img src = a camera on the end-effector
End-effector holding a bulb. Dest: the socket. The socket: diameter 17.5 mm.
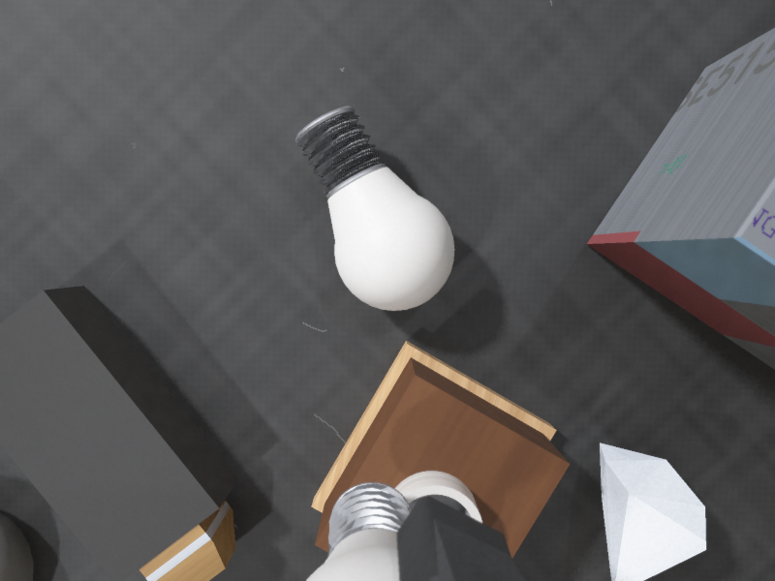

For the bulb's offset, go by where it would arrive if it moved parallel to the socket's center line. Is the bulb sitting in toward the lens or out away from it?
in

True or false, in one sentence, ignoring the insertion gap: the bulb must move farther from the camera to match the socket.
True, it must move farther from the camera.

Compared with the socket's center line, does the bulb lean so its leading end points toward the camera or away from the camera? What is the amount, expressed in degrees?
toward, 7.6°

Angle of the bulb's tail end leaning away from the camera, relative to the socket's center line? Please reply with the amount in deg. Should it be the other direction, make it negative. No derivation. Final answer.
7.6

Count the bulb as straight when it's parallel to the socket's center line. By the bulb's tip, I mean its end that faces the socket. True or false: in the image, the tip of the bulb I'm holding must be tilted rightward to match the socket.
True

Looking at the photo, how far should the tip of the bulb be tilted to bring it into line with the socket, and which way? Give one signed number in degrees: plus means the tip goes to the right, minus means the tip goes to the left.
2.3°
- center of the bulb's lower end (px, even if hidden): x=371, y=517
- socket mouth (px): x=434, y=533
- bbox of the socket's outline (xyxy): [394, 494, 474, 572]
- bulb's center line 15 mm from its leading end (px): x=373, y=565
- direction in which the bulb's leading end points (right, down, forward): [-0.06, -0.19, 0.98]
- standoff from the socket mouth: 8 mm
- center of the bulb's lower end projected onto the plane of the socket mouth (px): x=372, y=501
